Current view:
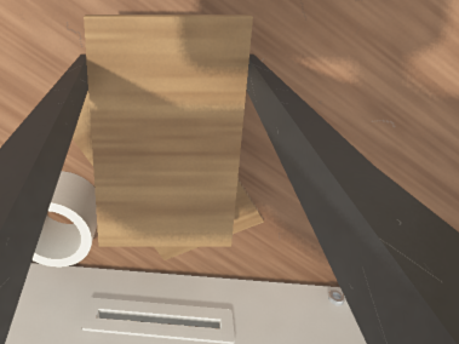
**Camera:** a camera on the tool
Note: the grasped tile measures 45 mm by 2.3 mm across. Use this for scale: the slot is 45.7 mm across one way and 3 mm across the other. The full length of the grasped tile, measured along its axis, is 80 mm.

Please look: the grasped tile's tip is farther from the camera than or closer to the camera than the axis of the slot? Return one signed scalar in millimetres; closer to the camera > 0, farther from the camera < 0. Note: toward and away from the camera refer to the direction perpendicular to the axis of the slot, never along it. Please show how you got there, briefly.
Tip at (164, 244), slot at (158, 318)
Gap along the axis ≈ 34.9 mm
Pushed straight in, it lands at (163, 316)
Its miss has a component of 2.7 px farther from the camera
Scale that way ≈ 2.55 px/mm
Offset = 2.7 / 2.55 = 1.1 mm
Answer: -1.1

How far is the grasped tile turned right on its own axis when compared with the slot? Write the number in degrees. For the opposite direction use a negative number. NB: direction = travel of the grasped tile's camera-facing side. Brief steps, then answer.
Across its tip, its midline runs from (99, 244) to (230, 244)
Matched to the slot, that would run from (100, 239) to (231, 249)
So it's rolled about 5° right
Answer: +5

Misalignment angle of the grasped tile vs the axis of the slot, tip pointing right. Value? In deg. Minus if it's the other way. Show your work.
Tip at (164, 244)
50 mm back along its center line: (166, 115)
If it were straight, that would be at (166, 115)
The difference has a component of 0.0 px right
At about 3.37 px/mm, that's 0.0 / 3.37 = 0.0 mm
Its back end leans asin(0.0 / 50) = 0° that way
Answer: 0

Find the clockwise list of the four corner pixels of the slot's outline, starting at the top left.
(98, 309), (220, 320), (220, 328), (97, 317)

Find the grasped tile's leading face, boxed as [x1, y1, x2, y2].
[98, 241, 231, 247]

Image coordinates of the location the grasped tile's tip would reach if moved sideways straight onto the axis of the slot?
(158, 246)
